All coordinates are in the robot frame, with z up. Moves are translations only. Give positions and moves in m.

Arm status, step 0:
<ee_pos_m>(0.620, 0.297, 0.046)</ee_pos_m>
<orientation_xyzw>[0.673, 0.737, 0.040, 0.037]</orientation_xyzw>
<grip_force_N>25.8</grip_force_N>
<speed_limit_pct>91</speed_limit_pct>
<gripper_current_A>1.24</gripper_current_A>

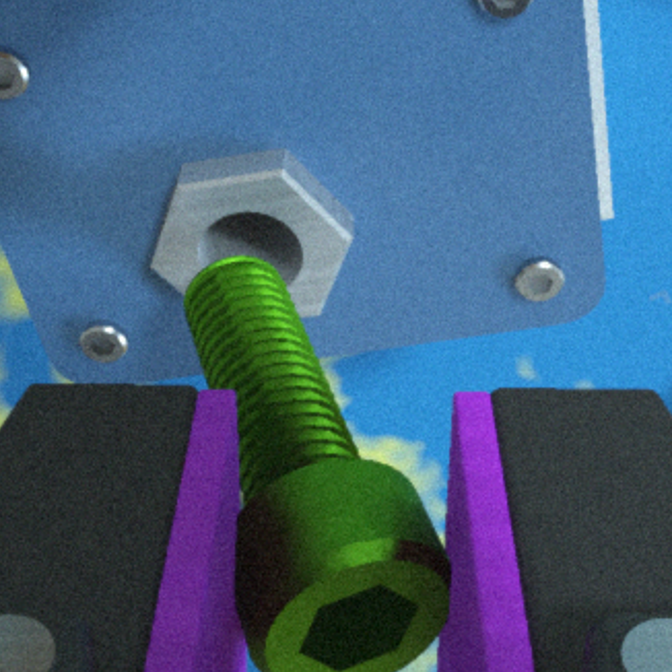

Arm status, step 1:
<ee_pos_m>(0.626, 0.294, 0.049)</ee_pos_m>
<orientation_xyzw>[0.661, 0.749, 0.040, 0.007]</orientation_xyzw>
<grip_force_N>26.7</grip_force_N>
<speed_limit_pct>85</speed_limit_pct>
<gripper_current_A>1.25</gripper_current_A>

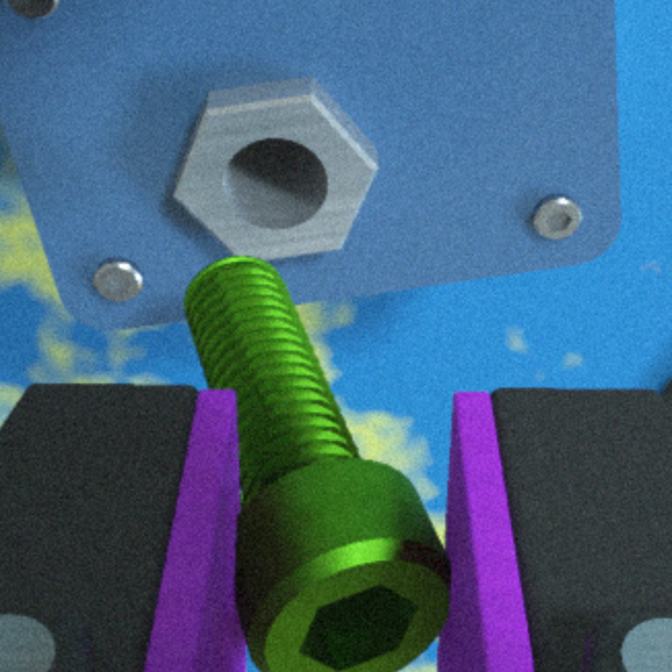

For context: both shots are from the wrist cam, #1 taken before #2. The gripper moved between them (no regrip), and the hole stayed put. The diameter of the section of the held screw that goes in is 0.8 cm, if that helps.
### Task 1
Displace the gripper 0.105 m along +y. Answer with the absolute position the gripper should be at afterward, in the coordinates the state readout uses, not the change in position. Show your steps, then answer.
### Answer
Now at (0.626, 0.294, 0.049)
Move by (0.000, 0.105, 0.000)
x: 0.626 + 0.000 = 0.626
y: 0.294 + 0.105 = 0.399
z: 0.049 + 0.000 = 0.049
Final answer: (0.626, 0.399, 0.049)
